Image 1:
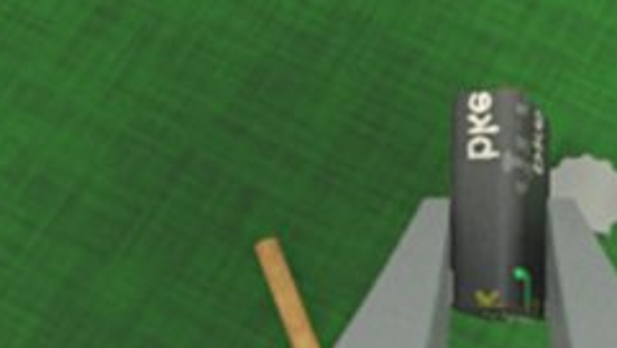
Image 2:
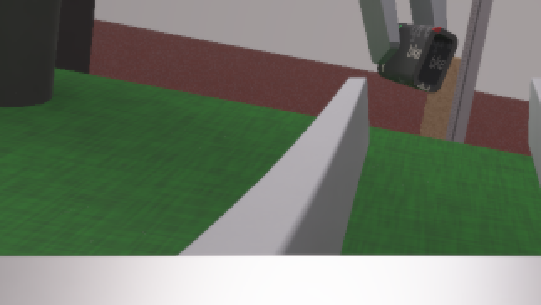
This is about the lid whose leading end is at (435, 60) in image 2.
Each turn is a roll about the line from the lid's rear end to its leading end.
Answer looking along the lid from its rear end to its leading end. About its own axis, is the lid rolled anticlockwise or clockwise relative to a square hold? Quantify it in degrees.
anticlockwise, 17.5 degrees
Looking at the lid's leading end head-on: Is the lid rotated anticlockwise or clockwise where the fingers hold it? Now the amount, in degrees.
clockwise, 17.5 degrees
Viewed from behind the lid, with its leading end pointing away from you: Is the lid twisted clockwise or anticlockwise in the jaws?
anticlockwise
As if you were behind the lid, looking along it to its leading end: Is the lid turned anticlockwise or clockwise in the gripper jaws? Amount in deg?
anticlockwise, 17.5 degrees
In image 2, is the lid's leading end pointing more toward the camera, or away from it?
toward
